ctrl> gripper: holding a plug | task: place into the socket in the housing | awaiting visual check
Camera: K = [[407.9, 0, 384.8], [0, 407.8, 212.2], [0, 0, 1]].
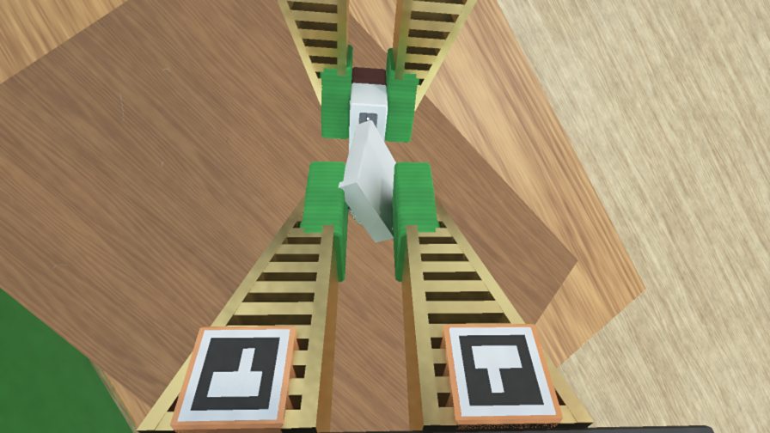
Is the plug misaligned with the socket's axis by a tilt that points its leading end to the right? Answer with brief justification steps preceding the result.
Leading end at [378, 148]
20 mm back along its center line: [370, 190]
If it were straight, that would be at [379, 191]
The difference has a component of 8.9 px to the left
At about 3.51 px/mm, that's 8.9 / 3.51 = 2.5 mm
Its rear end leans asin(2.5 / 20) = 7° that way, so its leading end points to the right
Answer: Yes
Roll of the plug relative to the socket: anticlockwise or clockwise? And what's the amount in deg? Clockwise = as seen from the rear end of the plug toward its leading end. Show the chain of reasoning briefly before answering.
Across its leading end, its midline runs from [371, 150] to [386, 145]
Matched to the socket, that would run from [370, 147] to [387, 149]
So it's rolled about 31° anticlockwise
Answer: Anticlockwise, 31 deg
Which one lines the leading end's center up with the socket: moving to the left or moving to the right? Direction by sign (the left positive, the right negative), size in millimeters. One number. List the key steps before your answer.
Leading end at [378, 148], socket at [366, 140]
Gap along the axis ≈ 9.5 mm
Pushed straight in, it lands at [378, 130]
Its miss has a component of 11.7 px to the right
Scale that way ≈ 2.96 px/mm
Offset = 11.7 / 2.96 = 4.0 mm
Answer: 4.0
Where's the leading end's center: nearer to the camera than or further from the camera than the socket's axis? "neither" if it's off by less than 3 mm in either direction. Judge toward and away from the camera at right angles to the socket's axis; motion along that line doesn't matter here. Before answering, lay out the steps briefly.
Leading end at [378, 148], socket at [366, 140]
Gap along the axis ≈ 9.5 mm
Pushed straight in, it lands at [378, 130]
Its miss has a component of 9.4 px nearer to the camera
Scale that way ≈ 2.43 px/mm
Offset = 9.4 / 2.43 = 3.9 mm
Answer: Nearer
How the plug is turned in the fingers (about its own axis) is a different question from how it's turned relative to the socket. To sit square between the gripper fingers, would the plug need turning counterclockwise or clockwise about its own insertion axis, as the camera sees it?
Clockwise
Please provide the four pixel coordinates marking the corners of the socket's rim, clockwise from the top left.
[359, 112], [377, 113], [373, 164], [356, 163]
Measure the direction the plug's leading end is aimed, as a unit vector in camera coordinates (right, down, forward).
[0.10, -0.72, 0.69]
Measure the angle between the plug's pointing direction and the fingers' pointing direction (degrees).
7 deg
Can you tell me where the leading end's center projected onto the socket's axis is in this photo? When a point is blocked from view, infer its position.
[366, 157]
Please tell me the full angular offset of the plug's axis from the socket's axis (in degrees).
7 deg
